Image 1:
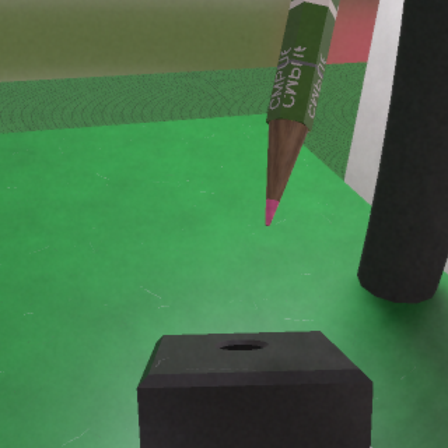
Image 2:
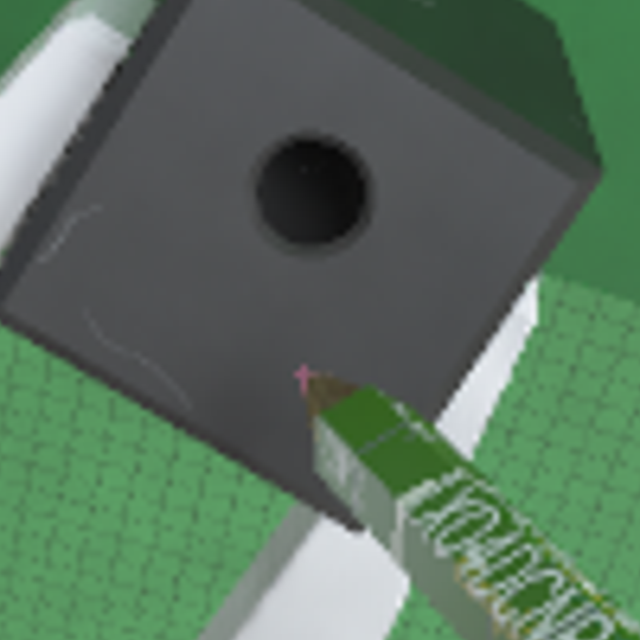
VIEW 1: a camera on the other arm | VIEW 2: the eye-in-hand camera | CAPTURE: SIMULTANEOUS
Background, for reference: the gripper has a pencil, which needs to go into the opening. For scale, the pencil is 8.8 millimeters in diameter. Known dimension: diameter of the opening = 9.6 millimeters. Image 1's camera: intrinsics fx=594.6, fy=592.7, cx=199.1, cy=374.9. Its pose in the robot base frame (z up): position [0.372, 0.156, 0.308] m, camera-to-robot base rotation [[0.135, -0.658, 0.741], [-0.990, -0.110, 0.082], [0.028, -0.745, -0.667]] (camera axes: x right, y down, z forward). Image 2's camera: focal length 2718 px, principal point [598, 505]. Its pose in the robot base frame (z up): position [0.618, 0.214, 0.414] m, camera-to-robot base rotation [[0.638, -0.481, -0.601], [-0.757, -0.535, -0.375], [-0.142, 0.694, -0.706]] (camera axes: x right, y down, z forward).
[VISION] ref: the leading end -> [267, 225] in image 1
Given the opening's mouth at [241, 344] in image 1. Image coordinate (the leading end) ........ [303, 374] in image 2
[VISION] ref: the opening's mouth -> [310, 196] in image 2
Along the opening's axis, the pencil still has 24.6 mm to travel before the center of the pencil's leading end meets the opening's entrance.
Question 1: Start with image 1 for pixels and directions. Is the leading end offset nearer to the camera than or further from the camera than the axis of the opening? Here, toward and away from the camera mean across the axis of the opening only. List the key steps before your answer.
Image 1: leading end at [267, 225], opening at [241, 344]
Image 2: leading end at [303, 374], opening at [310, 196]
Let g be the gap along the axis, d the offset away from image 1's camera, and s the offset to the right in image 1
s ≈ 5.4 mm
In image 1 it looks 22.6 mm out along the axis: 0.98 g + 0.2 d = 22.6
In image 2 it looks 14.3 mm out along the axis: 0.23 g - 0.85 d + 0.48 s = 14.3
Solving: g = 24.5 mm, d = -7.1 mm
Final answer: nearer
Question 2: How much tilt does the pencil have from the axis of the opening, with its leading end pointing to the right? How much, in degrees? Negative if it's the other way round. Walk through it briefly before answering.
Leading end at [267, 225]
30 mm back along its center line: [301, 64]
If it were straight, that would be at [267, 51]
The difference has a component of 36.2 px to the right
At about 5.57 px/mm, that's 36.2 / 5.57 = 6.5 mm
Its tail end leans asin(6.5 / 30) = 13° that way, so its leading end points to the left
Final answer: -13
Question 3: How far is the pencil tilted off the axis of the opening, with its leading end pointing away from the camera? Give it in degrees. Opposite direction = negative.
-11
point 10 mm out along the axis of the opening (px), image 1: [240, 297]
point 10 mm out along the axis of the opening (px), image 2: [307, 223]
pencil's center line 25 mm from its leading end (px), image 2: [390, 466]
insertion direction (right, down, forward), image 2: [-0.07, -0.34, 0.94]
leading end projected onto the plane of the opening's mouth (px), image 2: [312, 293]
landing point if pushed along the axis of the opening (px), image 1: [267, 351]
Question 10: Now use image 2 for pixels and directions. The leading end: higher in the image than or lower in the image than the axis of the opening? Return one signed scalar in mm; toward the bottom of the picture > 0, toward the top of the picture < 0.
8.9
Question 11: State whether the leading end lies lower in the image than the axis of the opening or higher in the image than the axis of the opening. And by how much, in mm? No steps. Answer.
8.9 mm lower
